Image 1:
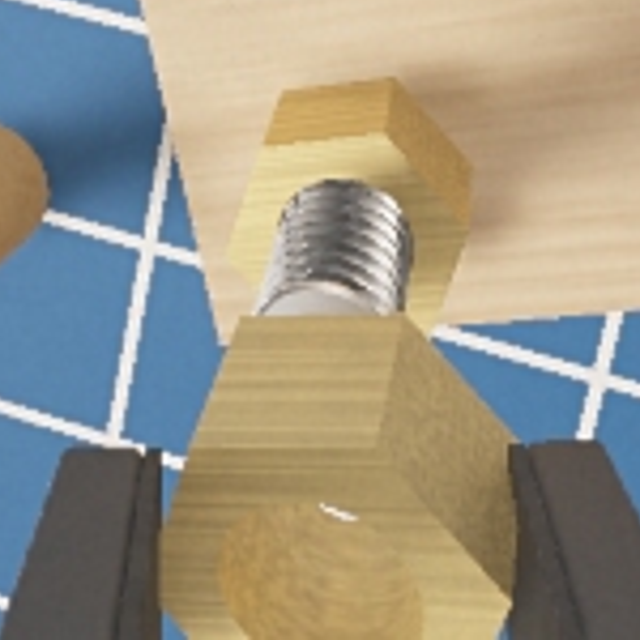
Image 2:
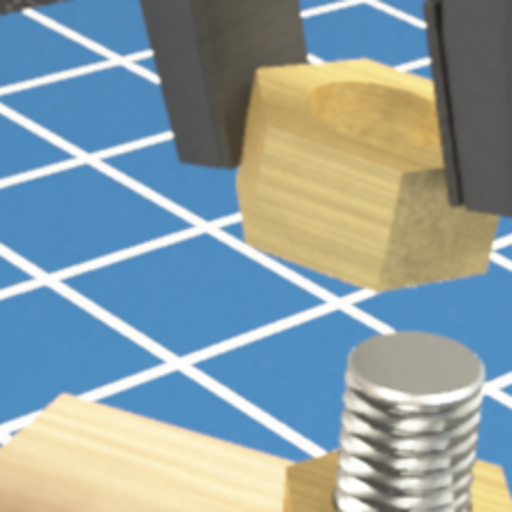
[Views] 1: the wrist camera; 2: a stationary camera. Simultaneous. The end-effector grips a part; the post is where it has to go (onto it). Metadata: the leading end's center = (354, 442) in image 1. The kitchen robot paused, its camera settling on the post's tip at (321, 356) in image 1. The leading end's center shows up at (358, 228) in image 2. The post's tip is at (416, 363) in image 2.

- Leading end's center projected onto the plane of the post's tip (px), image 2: (347, 364)
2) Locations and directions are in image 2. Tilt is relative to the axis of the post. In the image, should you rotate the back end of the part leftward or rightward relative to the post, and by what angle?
Leftward, 6°
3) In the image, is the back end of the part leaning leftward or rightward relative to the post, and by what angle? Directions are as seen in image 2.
Rightward, 6°
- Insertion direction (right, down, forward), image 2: [-0.09, 0.88, 0.46]
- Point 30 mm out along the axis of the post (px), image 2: (436, 167)
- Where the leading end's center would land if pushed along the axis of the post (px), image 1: (374, 311)
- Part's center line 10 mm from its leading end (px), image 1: (334, 527)
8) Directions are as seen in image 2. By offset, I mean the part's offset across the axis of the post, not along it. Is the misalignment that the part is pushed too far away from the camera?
No
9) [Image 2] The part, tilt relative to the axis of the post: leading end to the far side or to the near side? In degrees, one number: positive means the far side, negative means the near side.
-1
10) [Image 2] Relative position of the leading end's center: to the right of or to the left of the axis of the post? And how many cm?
Left, 0.95 cm
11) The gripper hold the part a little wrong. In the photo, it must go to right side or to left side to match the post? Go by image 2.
Right side
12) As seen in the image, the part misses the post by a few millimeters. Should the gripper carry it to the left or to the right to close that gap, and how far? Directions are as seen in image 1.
To the left, 5.6 mm
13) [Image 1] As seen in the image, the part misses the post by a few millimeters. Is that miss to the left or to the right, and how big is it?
To the right, 5.6 mm
